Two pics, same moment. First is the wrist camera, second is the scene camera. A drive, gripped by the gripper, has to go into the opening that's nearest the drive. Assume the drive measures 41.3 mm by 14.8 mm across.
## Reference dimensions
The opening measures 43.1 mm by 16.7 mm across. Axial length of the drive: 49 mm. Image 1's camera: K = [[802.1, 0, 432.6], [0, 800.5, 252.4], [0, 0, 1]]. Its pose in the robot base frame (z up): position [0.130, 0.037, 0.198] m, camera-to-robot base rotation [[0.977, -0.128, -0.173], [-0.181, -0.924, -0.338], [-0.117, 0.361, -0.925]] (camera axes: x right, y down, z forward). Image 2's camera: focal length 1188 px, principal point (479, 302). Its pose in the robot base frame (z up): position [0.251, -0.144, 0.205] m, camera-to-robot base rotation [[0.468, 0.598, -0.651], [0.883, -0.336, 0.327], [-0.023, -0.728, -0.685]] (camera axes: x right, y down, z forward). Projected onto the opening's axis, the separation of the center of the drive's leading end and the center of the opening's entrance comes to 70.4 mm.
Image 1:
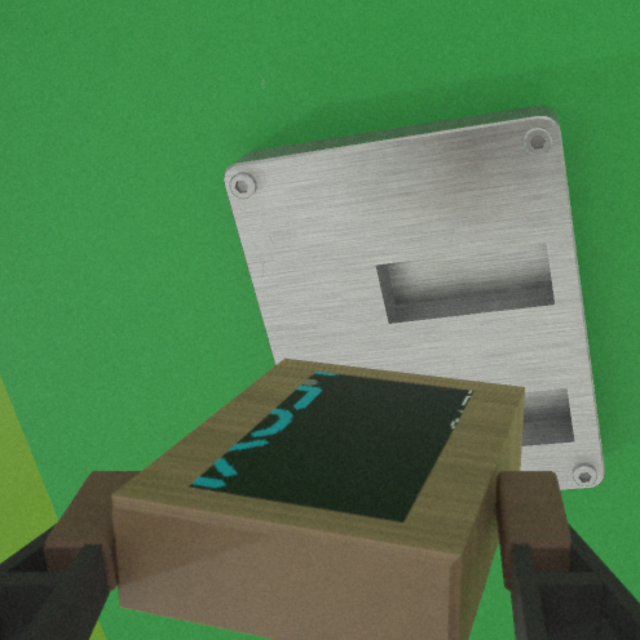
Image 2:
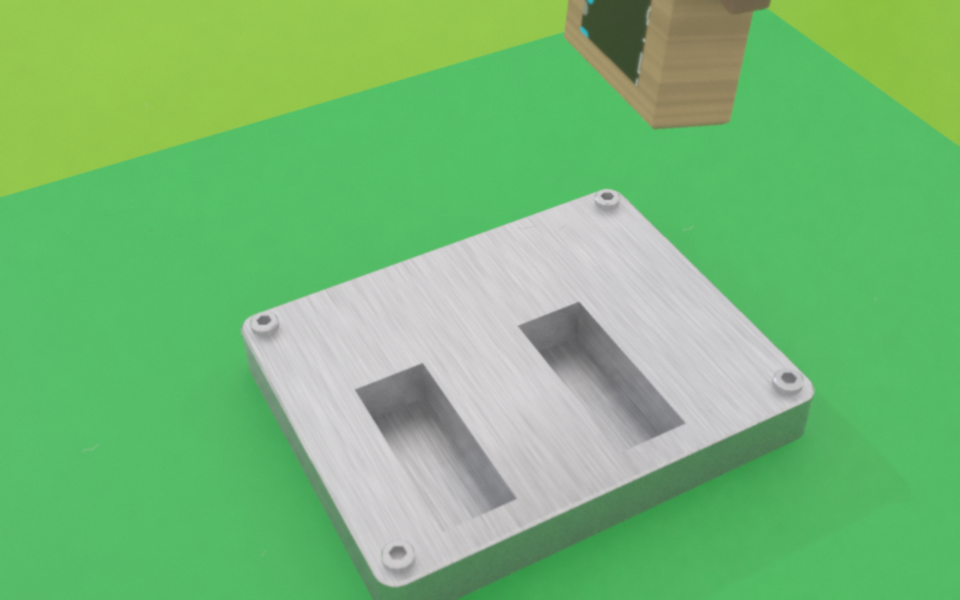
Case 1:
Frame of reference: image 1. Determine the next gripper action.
Tilt the drive's back end 9° to the right and 7° further from the camera, pivoting on its leading end. Roll it 10° anticlockwise, as seen from its back end. Move the drive 6 mm to the right and 6 mm further from the camera. Then guide it straight in.

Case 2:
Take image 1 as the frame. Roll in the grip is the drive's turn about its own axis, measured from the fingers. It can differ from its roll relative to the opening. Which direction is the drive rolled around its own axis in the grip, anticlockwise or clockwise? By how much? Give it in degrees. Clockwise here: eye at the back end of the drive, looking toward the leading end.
2° clockwise

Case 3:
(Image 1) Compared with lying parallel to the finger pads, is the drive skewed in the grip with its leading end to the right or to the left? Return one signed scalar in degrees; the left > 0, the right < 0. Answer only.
-14

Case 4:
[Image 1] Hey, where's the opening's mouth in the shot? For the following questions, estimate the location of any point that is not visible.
(464, 284)

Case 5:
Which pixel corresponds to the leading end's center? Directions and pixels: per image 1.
(401, 411)

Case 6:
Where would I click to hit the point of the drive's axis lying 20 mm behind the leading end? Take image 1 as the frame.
(361, 466)

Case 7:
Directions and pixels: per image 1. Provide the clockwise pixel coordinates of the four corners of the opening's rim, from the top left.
(375, 265), (546, 243), (555, 304), (388, 323)

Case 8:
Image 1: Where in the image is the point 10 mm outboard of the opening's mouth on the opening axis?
(461, 301)

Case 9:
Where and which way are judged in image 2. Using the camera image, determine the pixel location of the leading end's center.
(640, 81)

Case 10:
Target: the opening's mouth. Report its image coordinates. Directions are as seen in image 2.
(598, 372)

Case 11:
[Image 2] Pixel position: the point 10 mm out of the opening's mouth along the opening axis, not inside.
(600, 340)

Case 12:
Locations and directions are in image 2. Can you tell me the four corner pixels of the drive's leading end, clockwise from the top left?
(569, 42), (629, 40), (721, 125), (653, 129)

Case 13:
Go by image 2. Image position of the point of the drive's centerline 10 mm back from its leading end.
(649, 29)

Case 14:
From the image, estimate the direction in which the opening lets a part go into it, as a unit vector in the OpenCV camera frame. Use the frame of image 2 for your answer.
[0.02, 0.73, 0.69]

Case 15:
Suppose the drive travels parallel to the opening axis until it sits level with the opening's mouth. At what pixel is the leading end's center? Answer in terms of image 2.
(618, 349)

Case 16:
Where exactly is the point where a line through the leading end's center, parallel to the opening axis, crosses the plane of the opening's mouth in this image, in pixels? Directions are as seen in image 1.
(444, 257)

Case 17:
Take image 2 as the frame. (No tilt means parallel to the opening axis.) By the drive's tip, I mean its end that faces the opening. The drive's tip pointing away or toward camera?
toward

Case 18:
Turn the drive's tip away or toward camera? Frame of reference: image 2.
away
